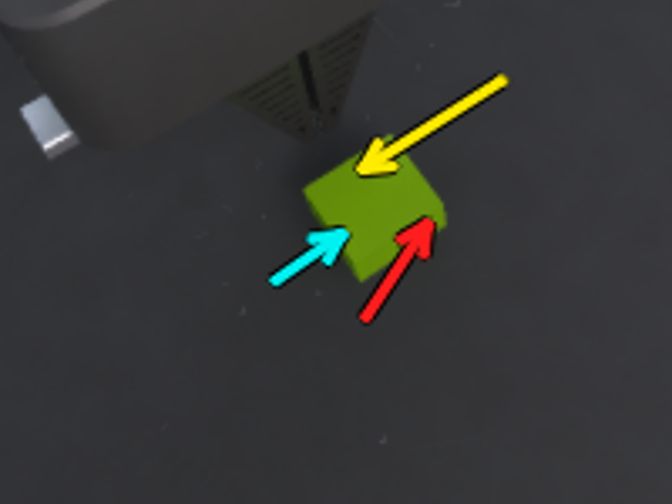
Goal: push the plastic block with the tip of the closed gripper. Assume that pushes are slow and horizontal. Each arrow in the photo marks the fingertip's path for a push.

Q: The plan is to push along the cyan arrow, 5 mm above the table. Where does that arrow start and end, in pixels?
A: From (275, 280) to (341, 234)

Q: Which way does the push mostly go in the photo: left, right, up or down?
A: right

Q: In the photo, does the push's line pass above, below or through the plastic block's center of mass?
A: Through it

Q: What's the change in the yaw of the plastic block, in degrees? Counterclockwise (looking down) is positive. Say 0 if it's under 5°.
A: 0
